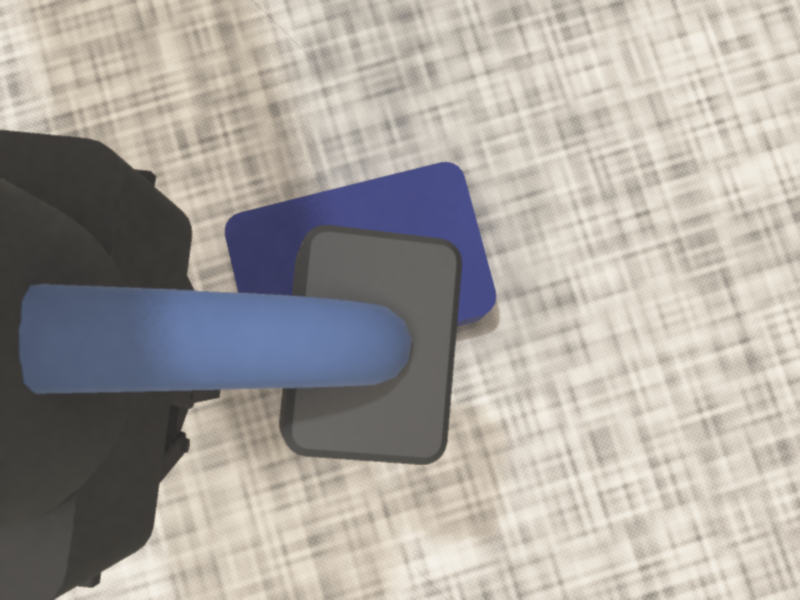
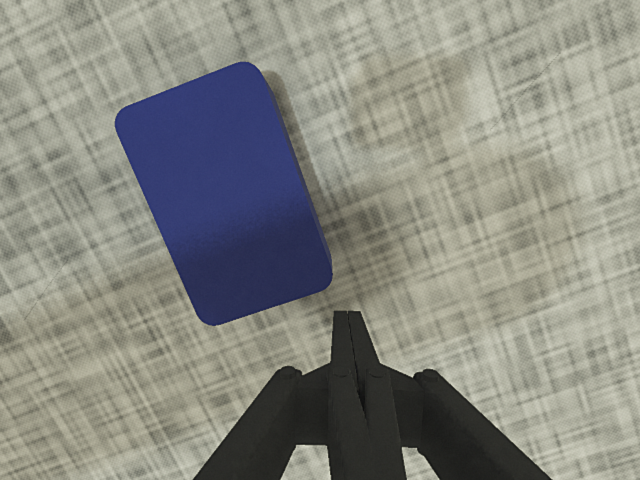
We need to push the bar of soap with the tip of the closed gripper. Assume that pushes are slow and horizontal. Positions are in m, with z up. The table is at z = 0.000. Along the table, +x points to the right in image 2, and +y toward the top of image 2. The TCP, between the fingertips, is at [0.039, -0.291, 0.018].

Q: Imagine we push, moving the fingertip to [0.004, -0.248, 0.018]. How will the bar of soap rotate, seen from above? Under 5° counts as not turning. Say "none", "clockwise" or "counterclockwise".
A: none

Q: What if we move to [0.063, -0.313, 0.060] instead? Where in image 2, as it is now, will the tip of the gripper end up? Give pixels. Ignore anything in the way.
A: [425, 446]

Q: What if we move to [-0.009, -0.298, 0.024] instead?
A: [237, 349]

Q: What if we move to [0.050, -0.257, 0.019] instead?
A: [372, 255]

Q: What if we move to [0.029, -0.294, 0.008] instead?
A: [323, 324]

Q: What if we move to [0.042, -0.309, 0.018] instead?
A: [352, 366]
